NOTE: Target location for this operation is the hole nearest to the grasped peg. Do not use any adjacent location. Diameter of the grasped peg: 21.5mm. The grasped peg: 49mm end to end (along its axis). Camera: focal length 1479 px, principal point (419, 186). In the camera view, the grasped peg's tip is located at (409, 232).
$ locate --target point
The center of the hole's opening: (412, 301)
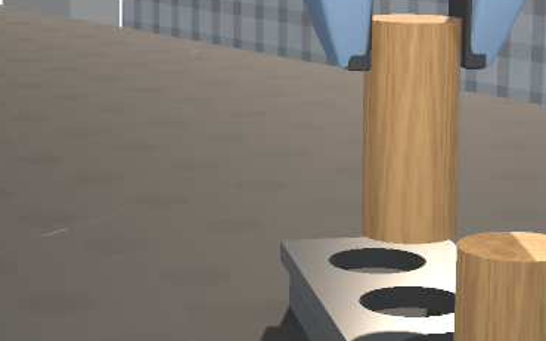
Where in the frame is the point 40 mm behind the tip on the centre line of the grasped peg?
(412, 57)
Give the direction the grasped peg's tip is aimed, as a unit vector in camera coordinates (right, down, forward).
[-0.02, 0.98, 0.20]
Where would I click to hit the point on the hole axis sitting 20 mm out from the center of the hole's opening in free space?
(414, 216)
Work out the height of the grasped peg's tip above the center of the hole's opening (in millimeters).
16.3 mm
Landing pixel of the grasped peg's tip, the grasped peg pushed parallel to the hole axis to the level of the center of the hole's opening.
(407, 302)
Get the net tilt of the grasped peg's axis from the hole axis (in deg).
0.9 degrees
